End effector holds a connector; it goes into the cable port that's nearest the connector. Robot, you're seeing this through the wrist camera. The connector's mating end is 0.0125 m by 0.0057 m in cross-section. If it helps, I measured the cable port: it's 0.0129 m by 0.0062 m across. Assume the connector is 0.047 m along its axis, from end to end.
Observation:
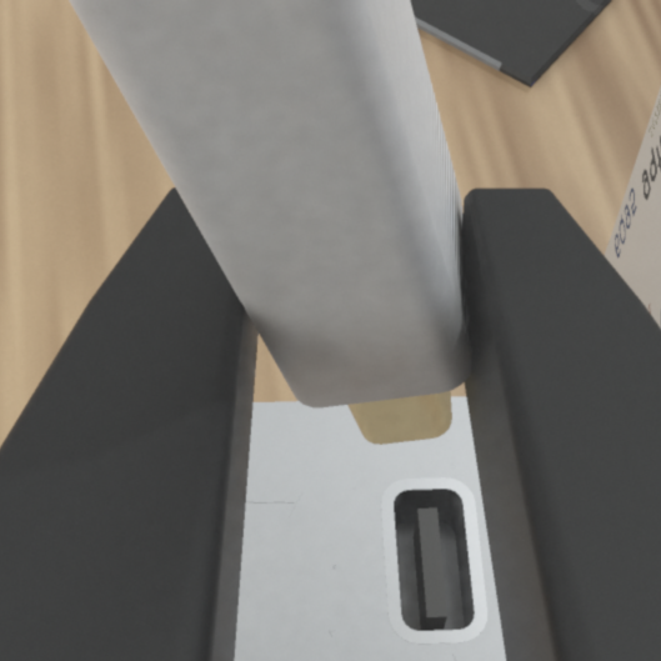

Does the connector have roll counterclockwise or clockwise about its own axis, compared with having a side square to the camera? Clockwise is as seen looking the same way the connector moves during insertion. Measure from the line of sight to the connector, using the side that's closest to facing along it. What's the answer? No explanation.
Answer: clockwise
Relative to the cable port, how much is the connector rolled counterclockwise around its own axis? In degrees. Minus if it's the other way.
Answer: -2
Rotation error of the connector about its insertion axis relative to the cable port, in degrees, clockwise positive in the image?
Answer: +2
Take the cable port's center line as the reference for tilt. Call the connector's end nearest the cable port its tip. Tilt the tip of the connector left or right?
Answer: Left
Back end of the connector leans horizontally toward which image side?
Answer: Left
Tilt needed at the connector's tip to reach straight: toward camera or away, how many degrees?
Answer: Toward, 3°
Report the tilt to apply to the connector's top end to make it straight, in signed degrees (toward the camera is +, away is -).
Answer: -3°
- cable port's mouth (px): (432, 557)
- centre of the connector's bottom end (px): (404, 355)
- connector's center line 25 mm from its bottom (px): (299, 87)
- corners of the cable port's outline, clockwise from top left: (392, 490), (461, 488), (476, 629), (402, 631)
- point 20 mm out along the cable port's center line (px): (455, 450)
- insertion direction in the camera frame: [0.00, 0.53, 0.85]
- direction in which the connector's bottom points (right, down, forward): [0.25, 0.51, 0.83]
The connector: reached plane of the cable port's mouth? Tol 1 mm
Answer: no
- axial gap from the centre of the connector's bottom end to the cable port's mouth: 32 mm
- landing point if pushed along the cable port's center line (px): (381, 553)
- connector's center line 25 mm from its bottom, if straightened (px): (436, 71)
